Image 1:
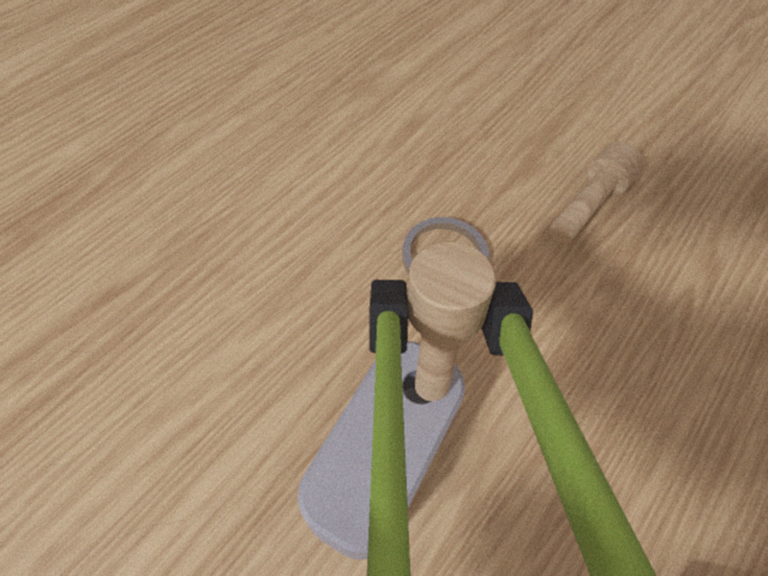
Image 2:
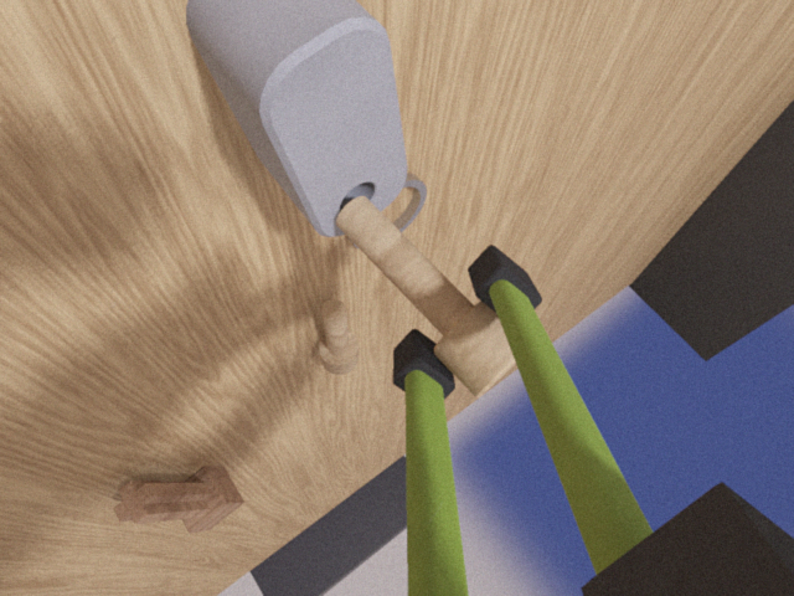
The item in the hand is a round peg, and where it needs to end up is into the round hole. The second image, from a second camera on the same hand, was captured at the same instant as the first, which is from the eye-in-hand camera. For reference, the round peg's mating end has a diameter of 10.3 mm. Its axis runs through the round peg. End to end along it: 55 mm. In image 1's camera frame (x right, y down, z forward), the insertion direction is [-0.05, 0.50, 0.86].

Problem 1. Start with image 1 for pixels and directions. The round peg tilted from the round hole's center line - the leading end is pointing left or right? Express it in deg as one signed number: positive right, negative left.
4
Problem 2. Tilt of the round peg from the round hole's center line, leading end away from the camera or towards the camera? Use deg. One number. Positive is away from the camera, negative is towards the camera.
-5
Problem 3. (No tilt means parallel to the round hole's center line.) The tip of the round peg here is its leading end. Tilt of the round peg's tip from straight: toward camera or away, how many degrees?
Toward, 5°
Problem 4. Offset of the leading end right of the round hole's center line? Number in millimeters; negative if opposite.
3.2
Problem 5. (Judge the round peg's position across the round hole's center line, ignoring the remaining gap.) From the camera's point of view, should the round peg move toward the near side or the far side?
Toward the near side.
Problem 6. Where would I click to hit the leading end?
[431, 385]
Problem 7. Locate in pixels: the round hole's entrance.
[420, 386]
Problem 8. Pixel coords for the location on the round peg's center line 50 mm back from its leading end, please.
[450, 285]
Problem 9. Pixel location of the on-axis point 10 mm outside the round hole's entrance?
[424, 374]
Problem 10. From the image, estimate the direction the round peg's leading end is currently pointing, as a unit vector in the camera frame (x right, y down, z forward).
[-0.01, 0.60, 0.80]
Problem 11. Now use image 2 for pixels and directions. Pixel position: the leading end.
[351, 211]
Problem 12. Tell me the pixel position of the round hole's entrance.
[358, 199]
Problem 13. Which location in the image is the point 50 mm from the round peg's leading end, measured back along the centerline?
[492, 355]
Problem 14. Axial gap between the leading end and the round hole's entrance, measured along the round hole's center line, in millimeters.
0.8 mm
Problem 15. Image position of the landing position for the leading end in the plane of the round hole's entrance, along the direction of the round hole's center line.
[350, 209]
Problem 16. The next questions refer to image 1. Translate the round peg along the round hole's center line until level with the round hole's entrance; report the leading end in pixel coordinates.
[431, 386]
